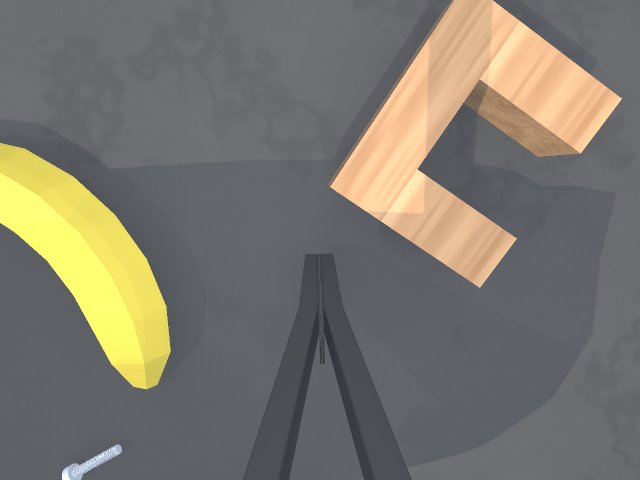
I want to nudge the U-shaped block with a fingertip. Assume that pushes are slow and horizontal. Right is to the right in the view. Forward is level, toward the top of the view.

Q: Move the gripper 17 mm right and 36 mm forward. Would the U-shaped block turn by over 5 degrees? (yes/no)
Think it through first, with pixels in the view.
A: The push goes from (319, 268) to (365, 170).
In the view, it goes mostly up.
The center of mass is at (449, 139). Projected to the push's height, it's at (445, 140).
The push's line passes left of the center of mass.
Pushing up, left of the center of mass, turns it clockwise.
Answer: yes
